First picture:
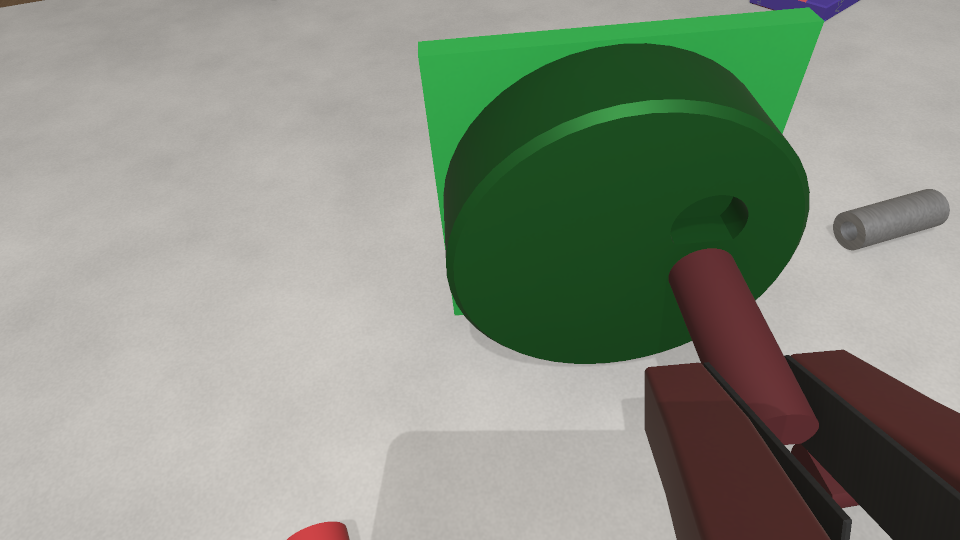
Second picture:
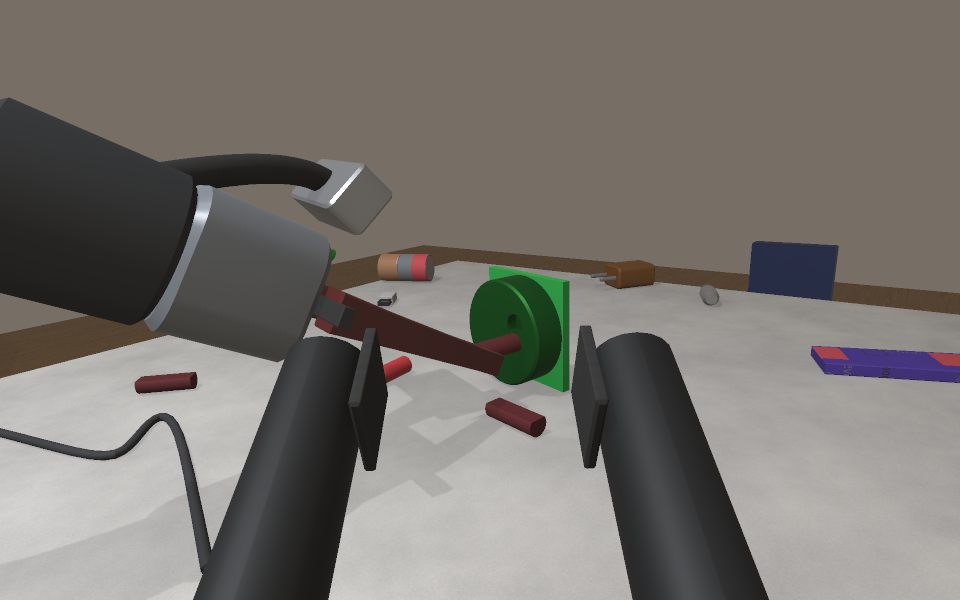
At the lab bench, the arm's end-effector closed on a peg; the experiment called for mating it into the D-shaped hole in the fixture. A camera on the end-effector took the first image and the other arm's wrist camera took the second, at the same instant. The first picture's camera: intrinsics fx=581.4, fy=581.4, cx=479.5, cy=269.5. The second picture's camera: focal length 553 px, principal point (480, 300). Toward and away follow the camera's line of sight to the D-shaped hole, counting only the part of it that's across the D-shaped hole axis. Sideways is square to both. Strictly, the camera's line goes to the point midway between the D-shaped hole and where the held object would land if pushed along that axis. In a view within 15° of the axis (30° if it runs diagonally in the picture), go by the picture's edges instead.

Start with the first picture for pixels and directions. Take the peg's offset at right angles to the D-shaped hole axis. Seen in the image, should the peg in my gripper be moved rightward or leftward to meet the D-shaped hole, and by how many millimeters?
Rightward, 4.8 mm
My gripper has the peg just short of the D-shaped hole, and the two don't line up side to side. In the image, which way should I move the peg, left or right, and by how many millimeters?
Right, 4.8 mm
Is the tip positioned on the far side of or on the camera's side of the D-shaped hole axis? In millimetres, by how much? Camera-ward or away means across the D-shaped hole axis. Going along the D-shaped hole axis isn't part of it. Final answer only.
Far side, 10.0 mm
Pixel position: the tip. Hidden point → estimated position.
(701, 271)
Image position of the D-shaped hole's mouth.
(709, 225)
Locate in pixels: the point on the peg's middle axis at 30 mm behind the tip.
(764, 410)
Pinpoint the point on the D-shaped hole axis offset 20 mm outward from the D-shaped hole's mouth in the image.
(752, 310)
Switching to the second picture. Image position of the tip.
(514, 343)
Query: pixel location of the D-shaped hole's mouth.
(514, 325)
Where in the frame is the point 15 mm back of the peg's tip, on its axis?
(495, 348)
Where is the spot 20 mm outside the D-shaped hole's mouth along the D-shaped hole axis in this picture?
(488, 332)
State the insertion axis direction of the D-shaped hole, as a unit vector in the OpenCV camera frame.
[0.79, -0.18, 0.58]
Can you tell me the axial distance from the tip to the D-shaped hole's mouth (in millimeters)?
1.1 mm
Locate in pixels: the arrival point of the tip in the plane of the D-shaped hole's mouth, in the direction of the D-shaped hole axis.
(515, 342)
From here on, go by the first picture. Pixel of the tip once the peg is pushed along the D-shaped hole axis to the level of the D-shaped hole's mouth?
(699, 267)
